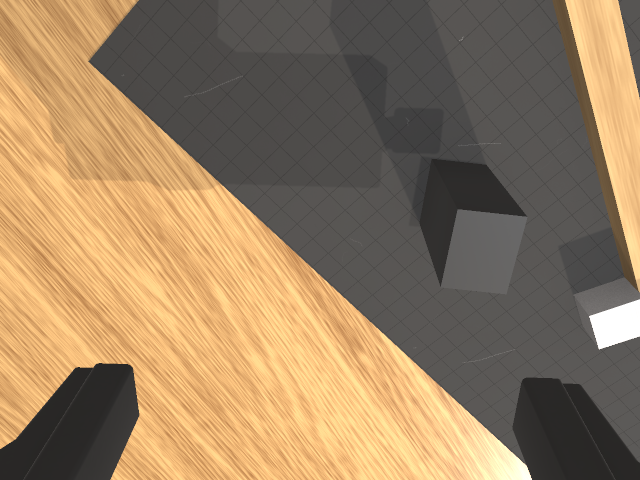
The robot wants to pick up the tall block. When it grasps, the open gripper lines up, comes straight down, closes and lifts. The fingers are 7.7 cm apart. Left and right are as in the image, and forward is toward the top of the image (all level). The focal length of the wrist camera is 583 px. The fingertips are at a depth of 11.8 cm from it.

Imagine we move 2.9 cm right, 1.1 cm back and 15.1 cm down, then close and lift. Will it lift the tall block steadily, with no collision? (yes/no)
no

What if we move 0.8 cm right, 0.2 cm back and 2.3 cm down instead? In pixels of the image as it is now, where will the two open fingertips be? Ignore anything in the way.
(198, 335) and (519, 346)

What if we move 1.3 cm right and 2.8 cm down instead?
(223, 316) and (536, 326)

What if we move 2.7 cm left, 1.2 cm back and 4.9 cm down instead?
(104, 311) and (370, 320)
